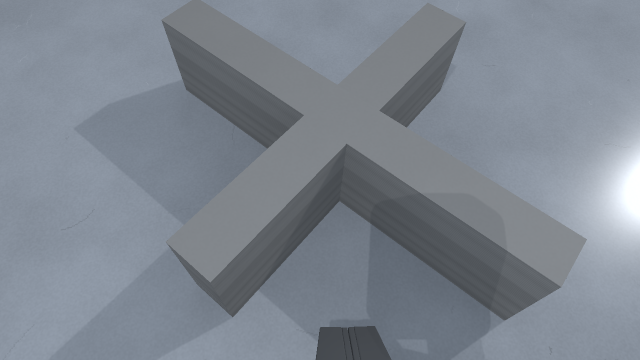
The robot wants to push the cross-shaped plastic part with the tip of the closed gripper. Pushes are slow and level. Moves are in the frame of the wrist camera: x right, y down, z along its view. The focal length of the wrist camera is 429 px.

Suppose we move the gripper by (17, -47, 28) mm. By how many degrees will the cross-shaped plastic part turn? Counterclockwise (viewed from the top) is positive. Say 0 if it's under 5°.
19
